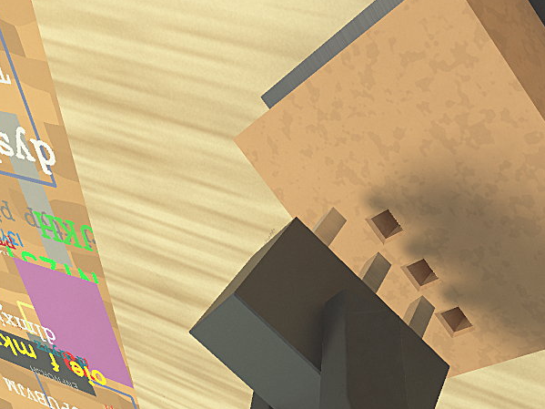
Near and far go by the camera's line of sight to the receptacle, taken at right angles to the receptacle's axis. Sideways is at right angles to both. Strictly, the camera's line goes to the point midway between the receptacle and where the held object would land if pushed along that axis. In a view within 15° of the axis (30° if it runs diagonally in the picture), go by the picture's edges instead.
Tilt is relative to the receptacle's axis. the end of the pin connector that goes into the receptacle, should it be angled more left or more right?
right
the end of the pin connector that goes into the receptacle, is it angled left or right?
left
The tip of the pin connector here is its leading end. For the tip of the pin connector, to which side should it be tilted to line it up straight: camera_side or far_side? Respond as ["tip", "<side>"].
["tip", "camera_side"]
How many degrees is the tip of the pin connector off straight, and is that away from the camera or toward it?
7°, away from the camera
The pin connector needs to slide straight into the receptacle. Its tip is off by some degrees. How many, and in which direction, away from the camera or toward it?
7 degrees, away from the camera.
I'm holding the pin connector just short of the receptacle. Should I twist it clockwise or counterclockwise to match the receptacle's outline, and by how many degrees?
Clockwise, 7 degrees.
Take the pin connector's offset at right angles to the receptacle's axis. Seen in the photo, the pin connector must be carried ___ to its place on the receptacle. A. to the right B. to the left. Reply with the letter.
A
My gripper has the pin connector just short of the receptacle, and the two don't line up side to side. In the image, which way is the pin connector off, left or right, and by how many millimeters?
Left, 7.6 mm
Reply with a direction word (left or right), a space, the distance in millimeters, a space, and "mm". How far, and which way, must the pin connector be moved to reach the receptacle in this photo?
right 7.6 mm
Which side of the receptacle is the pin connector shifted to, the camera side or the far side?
The camera side, 1.3 mm.
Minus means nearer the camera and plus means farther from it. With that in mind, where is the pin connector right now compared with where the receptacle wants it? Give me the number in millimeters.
-1.3 mm
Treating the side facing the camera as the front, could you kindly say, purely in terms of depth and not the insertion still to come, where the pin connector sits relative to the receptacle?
In front of it
